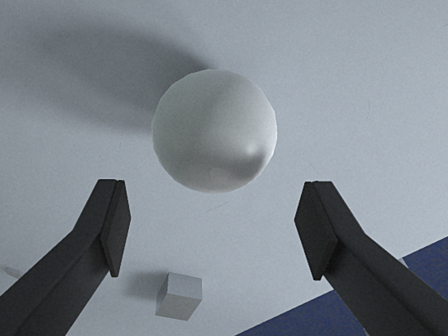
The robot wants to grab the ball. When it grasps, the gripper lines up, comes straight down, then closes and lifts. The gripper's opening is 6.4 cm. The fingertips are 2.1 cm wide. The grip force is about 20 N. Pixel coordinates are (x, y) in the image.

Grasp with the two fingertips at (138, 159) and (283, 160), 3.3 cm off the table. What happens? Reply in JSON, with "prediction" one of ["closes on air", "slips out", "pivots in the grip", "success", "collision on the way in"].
{"prediction": "success"}
